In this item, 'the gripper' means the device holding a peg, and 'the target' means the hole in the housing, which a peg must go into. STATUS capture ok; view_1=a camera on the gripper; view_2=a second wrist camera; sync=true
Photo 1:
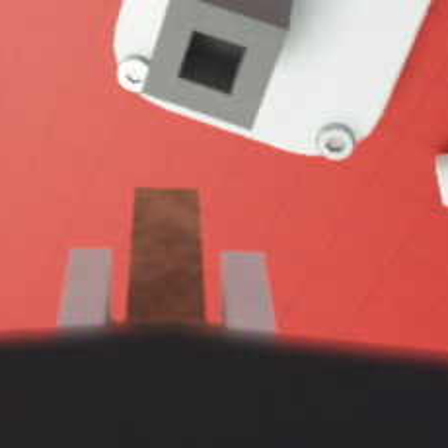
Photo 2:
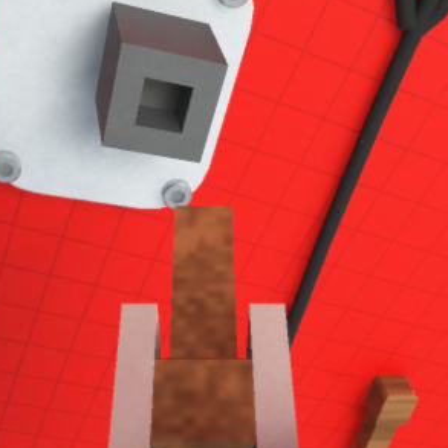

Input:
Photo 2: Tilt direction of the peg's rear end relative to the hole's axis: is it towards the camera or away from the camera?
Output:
Away
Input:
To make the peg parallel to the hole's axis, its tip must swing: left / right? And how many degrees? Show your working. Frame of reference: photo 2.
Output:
Tip at (203, 225)
30 mm back along its center line: (203, 409)
If it were straight, that would be at (251, 385)
The difference has a component of 52.9 px left
At about 9.52 px/mm, that's 52.9 / 9.52 = 5.6 mm
Its rear end leans asin(5.6 / 30) = 11° that way, so its tip points right
Answer: 11 degrees left
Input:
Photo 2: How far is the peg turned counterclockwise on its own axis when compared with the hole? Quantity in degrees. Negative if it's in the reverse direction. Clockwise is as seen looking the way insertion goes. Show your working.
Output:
Across its tip, its midline runs from (175, 225) to (230, 225)
Matched to the hole, that would run from (176, 219) to (229, 231)
So it's rolled about 16° counterclockwise
Answer: 16
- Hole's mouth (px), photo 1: (212, 62)
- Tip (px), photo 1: (166, 215)
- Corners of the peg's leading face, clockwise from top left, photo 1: (134, 185), (198, 186), (198, 244), (134, 243)
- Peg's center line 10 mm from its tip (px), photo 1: (166, 263)
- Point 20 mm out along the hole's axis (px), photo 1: (192, 132)
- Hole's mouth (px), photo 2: (163, 106)
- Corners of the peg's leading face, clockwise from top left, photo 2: (174, 203), (231, 203), (230, 247), (176, 247)
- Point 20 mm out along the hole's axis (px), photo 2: (181, 166)
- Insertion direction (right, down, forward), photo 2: [-0.16, -0.71, 0.69]
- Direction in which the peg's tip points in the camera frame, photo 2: [0.00, -0.79, 0.62]
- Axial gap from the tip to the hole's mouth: 37.1 mm
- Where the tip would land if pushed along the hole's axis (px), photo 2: (166, 102)
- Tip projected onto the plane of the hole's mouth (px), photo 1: (208, 67)
